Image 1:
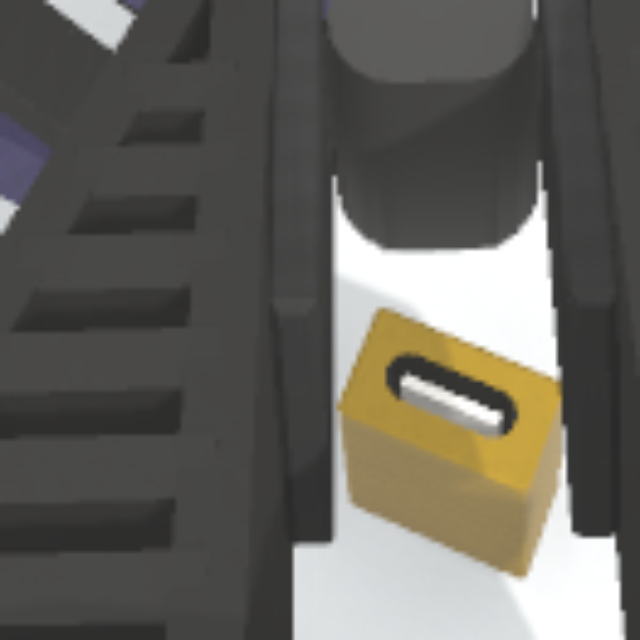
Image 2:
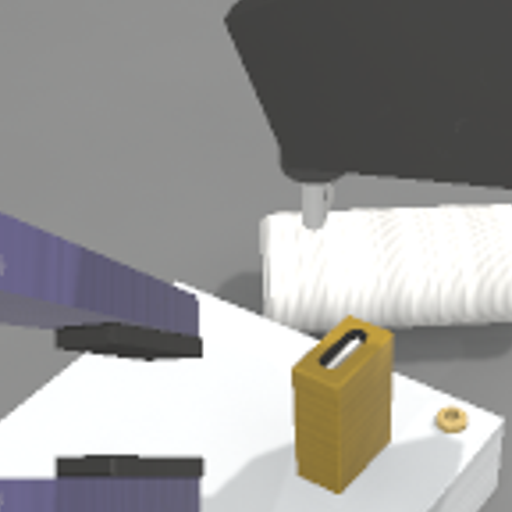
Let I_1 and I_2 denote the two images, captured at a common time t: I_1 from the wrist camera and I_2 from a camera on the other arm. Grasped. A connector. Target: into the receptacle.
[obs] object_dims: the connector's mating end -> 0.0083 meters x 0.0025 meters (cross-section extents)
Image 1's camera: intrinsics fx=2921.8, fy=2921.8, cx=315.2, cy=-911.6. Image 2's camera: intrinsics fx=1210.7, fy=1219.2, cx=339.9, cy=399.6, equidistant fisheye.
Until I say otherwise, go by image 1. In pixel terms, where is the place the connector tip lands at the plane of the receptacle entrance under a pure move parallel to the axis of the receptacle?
(445, 352)

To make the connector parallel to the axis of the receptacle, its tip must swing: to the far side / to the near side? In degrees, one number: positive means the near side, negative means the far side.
0.8

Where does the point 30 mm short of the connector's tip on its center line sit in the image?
(431, 14)

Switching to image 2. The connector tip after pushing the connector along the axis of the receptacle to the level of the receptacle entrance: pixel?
(321, 347)

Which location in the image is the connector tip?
(318, 211)

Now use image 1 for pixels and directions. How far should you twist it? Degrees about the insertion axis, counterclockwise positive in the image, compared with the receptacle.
-24.1

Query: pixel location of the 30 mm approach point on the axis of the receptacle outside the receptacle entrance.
(444, 210)

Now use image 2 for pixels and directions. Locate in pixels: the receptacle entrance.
(343, 348)

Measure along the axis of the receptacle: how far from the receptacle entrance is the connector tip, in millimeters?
20.1 mm

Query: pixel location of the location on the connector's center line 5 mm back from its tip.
(318, 174)

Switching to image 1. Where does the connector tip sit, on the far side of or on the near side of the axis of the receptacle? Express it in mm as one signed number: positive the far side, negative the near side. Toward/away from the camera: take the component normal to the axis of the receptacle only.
2.7

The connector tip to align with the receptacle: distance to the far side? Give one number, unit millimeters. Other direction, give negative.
-2.7

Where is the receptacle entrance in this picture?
(450, 395)

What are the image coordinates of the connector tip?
(440, 231)

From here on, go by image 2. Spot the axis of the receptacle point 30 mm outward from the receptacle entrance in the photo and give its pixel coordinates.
(340, 137)

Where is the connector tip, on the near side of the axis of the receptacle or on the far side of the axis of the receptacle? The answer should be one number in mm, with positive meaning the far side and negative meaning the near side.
0.3
